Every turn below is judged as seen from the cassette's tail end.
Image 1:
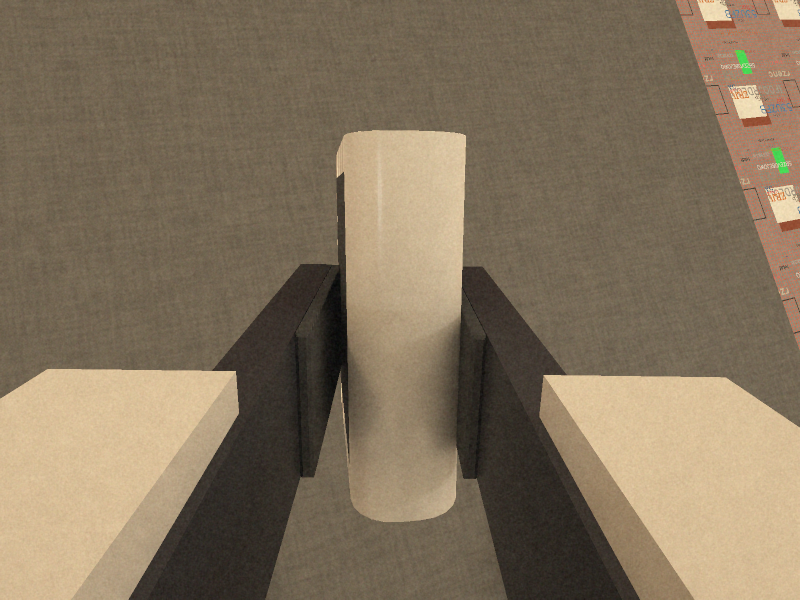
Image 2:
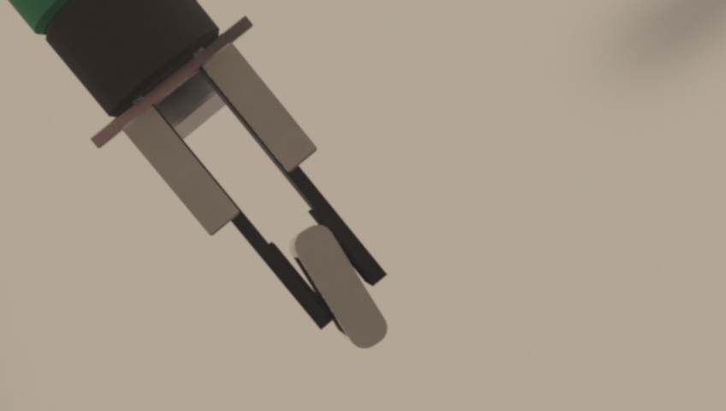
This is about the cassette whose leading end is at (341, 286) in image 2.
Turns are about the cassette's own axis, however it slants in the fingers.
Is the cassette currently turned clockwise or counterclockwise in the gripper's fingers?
counterclockwise
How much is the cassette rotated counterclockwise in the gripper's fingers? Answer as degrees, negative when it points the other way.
8
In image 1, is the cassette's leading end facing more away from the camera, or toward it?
away
